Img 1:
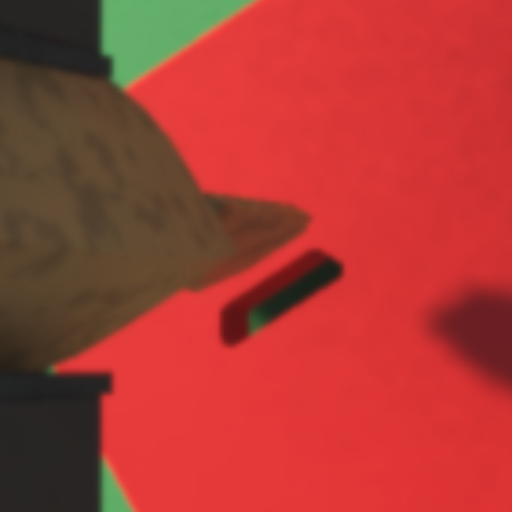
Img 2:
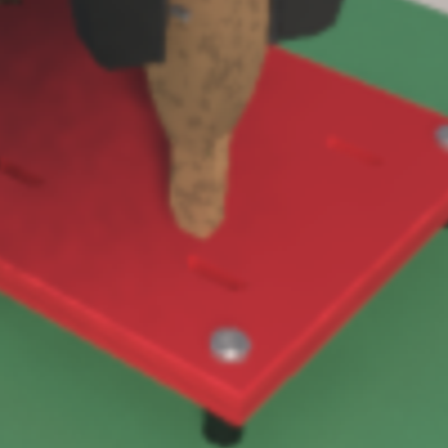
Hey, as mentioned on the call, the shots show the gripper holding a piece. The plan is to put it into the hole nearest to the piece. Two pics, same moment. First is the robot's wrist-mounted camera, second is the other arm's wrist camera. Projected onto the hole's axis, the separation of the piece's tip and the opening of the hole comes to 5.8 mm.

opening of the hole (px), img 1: (277, 295)
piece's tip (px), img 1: (272, 246)
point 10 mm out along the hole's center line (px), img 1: (209, 290)
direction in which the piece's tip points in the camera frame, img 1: [0.23, 0.00, 0.97]
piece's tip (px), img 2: (192, 231)
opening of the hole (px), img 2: (215, 274)
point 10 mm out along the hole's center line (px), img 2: (219, 210)
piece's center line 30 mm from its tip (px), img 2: (207, 24)
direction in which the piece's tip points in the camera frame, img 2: [-0.01, 0.89, 0.45]
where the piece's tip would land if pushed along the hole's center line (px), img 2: (189, 268)
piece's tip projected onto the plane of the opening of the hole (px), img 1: (308, 250)

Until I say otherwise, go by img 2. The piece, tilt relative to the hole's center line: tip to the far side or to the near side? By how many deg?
near side, 1 degree

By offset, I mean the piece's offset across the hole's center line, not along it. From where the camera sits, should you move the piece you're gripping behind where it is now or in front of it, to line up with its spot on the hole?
In front

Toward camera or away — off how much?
1 mm away from the camera.

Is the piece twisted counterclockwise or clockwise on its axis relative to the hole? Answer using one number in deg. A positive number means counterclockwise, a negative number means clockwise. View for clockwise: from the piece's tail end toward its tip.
0

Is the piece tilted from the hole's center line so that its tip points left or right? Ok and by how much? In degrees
0 degrees
